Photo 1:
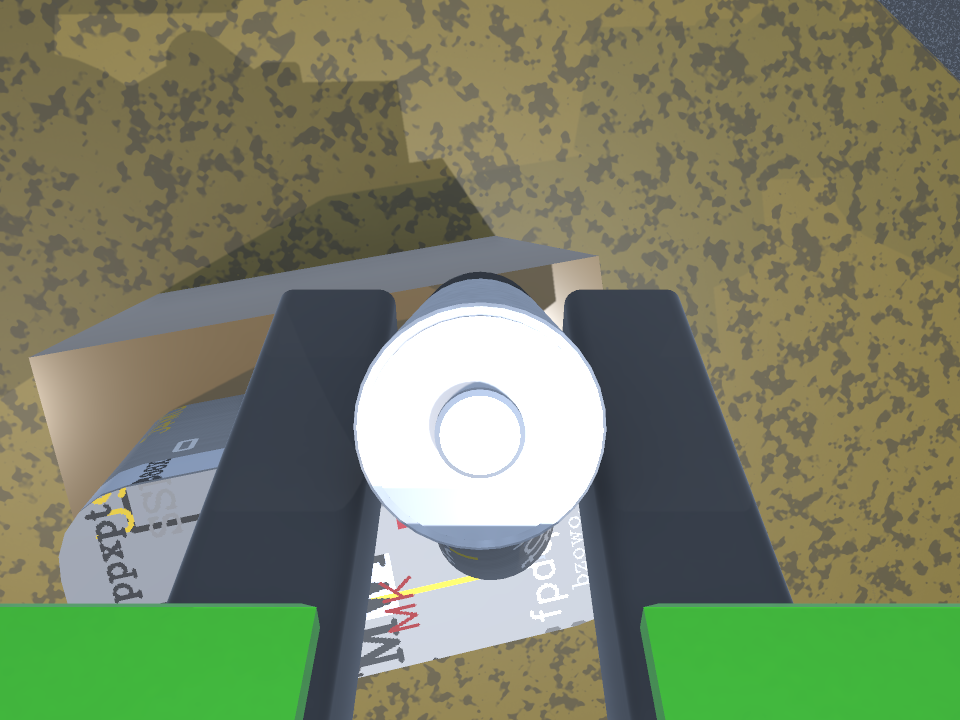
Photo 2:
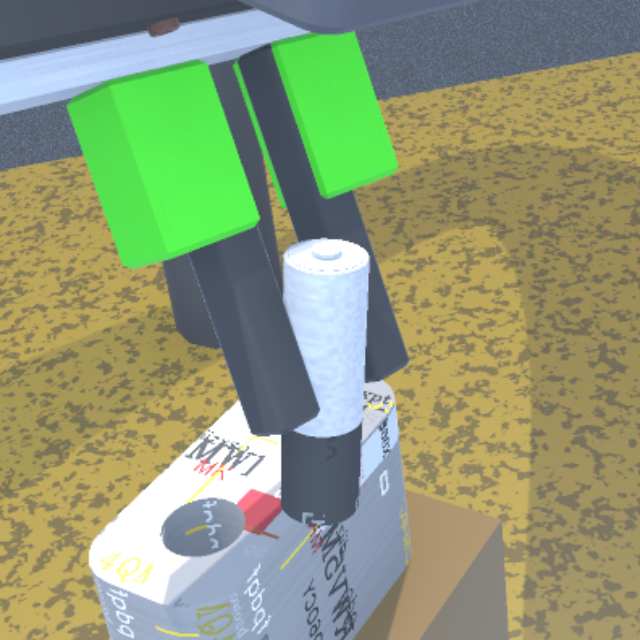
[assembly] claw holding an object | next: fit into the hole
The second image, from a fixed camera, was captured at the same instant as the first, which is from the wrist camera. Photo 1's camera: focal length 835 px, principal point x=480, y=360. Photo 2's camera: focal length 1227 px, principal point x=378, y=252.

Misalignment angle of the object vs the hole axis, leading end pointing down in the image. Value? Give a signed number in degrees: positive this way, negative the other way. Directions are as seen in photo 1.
3
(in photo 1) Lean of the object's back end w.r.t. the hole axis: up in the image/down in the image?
Up
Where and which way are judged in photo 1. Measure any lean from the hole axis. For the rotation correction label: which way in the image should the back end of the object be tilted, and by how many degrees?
Right, 9°
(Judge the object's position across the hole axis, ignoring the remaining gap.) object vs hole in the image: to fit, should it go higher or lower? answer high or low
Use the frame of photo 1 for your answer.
low
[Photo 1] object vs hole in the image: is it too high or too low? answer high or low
high
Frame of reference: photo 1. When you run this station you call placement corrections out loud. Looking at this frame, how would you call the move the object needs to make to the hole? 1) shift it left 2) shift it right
2
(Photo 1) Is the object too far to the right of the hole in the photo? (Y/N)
N
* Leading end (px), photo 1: x=479, y=333
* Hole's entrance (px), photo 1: x=495, y=523
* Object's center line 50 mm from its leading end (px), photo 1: x=479, y=430
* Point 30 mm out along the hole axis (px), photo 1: x=546, y=626
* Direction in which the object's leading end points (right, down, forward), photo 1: [0.00, -0.14, 0.99]
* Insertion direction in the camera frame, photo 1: [-0.16, -0.18, 0.97]
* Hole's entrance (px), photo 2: x=202, y=526
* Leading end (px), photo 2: x=319, y=503
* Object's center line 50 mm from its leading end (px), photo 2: x=326, y=254
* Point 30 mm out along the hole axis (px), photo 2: x=176, y=407
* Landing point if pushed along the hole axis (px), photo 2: x=330, y=571
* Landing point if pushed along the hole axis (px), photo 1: x=459, y=315
